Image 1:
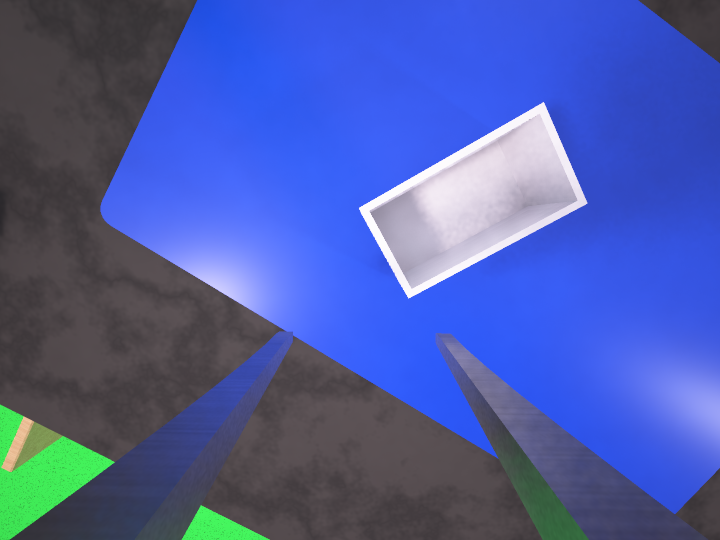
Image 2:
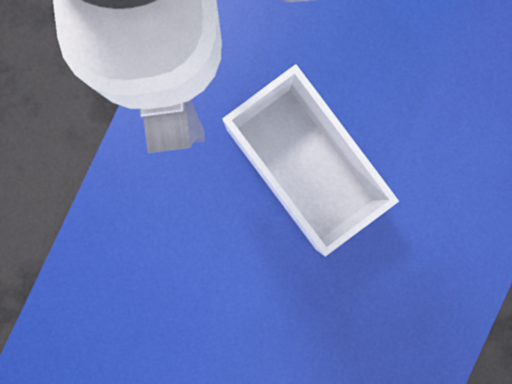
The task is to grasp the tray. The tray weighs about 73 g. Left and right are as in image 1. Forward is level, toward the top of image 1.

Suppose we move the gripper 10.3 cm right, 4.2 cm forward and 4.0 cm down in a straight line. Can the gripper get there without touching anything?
No.
